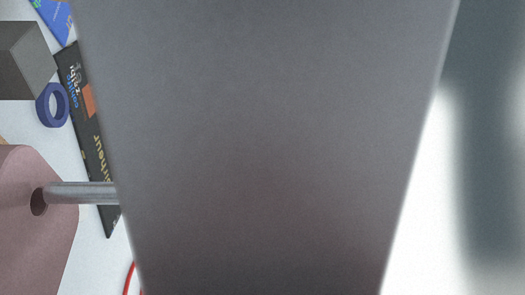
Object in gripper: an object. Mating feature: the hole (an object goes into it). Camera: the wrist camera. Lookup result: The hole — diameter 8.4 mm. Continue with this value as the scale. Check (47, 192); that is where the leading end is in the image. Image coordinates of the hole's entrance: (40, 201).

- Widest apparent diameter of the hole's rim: 29 px
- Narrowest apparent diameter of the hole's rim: 17 px
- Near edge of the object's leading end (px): (42, 192)
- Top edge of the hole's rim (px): (41, 187)
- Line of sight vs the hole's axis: 59°
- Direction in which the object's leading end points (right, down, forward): [-1.00, 0.00, 0.00]
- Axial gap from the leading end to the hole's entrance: 3.8 mm
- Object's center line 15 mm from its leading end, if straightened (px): (99, 193)
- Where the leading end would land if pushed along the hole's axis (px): (34, 192)
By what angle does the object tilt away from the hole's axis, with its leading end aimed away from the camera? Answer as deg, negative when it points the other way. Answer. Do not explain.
0
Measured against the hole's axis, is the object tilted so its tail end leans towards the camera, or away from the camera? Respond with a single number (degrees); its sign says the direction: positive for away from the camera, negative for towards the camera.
0
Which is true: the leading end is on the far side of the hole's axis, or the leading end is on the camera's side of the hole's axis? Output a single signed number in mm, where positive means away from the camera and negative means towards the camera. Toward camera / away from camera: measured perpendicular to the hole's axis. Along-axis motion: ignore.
-3.2
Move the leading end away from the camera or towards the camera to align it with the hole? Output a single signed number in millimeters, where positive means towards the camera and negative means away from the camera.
-3.2
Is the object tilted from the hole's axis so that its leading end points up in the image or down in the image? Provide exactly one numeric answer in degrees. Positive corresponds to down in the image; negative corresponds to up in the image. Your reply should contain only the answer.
0
